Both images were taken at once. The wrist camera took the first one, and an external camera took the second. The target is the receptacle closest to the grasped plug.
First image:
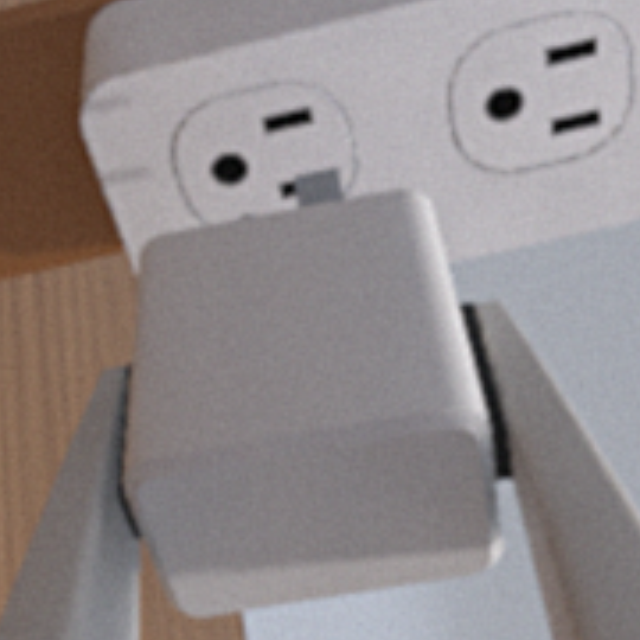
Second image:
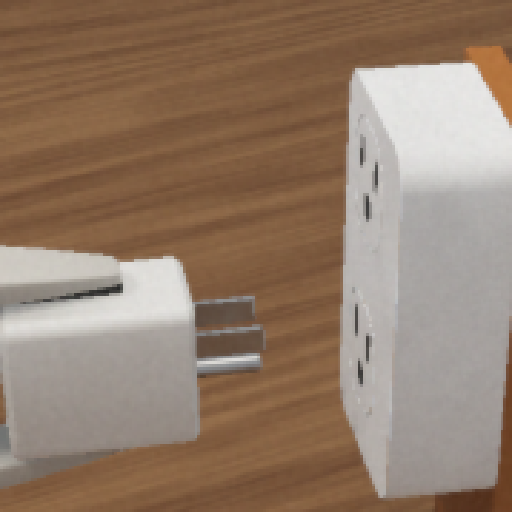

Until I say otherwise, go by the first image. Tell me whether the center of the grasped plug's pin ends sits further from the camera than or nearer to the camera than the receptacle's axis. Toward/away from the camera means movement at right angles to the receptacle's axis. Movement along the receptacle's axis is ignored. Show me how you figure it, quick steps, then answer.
The first image: leading end at [289, 218], receptacle at [264, 161]
The second image: leading end at [259, 341], receptacle at [361, 351]
Let g be the gap along the axis, d the offset away from the first image's camera, and s the offset to the right in the first image
s ≈ 2.4 mm
In the first image it looks 8.6 mm out along the axis: 0.53 g + 0.85 d - 0.01 s = 8.6
In the second image it looks 23.5 mm out along the axis: 0.98 g - 0.16 d - 0.13 s = 23.5
Solving: g = 23.6 mm, d = -4.5 mm
Answer: nearer
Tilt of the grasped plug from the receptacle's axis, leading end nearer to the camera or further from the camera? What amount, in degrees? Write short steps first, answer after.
If it were straight, the grasped plug would be seen about 35° from end-on
It's seen about 33° from end-on
Its back end leans 35 - 33 = 2° nearer to the camera, so its leading end points further from the camera
Answer: further, 2°
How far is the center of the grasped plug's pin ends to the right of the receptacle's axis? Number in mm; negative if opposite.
+2.4
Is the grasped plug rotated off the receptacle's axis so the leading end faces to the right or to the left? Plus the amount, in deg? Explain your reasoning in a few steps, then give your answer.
Leading end at [289, 218]
50 mm back along its center line: [313, 461]
If it were straight, that would be at [330, 465]
The difference has a component of 16.2 px to the left
At about 8.82 px/mm, that's 16.2 / 8.82 = 1.8 mm
Its back end leans asin(1.8 / 50) = 2° that way, so its leading end points to the right
Answer: right, 2°
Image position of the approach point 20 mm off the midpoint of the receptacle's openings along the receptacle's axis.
[275, 231]
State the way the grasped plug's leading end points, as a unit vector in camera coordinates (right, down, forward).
[-0.03, -0.64, 0.77]
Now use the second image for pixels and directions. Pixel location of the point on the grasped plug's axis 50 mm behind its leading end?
[45, 364]
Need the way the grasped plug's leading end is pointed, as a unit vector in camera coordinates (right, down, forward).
[0.98, -0.12, 0.18]
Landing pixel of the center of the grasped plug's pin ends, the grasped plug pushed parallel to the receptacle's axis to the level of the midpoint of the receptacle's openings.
[357, 332]
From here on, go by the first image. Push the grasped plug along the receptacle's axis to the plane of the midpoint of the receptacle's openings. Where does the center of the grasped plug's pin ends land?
[276, 135]
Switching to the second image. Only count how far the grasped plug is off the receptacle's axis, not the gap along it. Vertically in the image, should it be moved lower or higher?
Lower
